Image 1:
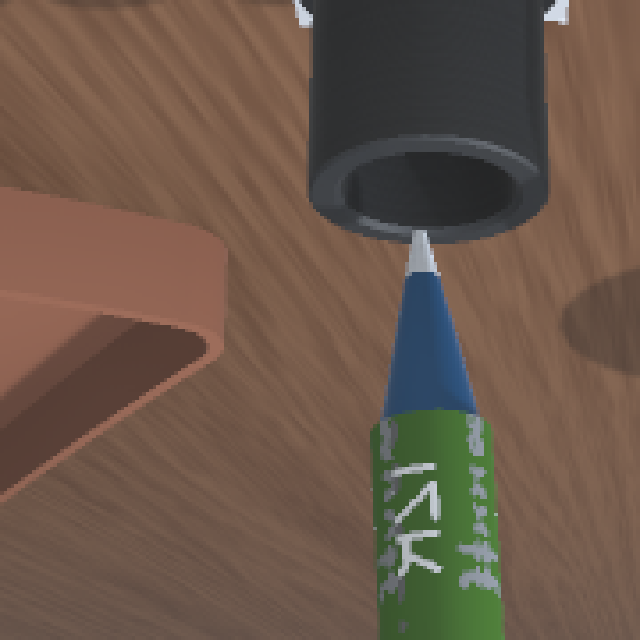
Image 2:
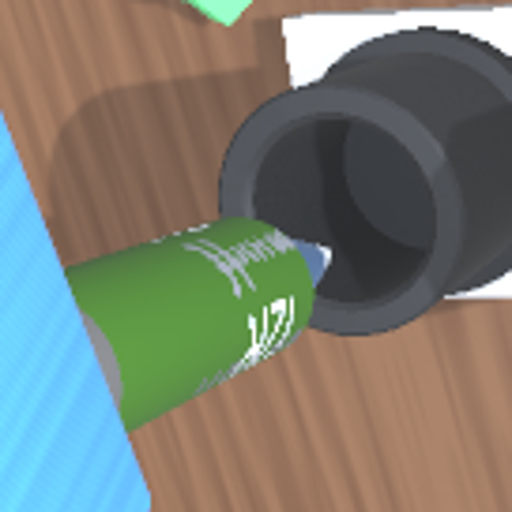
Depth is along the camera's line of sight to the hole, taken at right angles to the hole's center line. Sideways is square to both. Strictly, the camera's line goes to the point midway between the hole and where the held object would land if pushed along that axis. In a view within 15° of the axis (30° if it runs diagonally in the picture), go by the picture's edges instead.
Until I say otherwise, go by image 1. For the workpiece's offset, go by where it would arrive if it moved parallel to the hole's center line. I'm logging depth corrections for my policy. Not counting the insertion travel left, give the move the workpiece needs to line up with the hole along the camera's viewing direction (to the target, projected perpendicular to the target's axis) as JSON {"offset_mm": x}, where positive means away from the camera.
{"offset_mm": -3.2}

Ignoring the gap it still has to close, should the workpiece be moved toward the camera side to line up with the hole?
Yes

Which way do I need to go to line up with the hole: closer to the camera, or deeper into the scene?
Closer to the camera.

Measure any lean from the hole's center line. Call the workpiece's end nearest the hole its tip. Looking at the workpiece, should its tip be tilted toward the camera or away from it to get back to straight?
toward

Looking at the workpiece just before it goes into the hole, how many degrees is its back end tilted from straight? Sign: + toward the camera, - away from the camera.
+4°

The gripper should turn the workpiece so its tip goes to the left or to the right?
So the tip goes to the right.

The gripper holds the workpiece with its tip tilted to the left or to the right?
The tip is tilted to the left.

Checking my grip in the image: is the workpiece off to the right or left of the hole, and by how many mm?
Left, 0.8 mm

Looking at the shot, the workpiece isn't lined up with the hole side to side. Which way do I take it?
Right
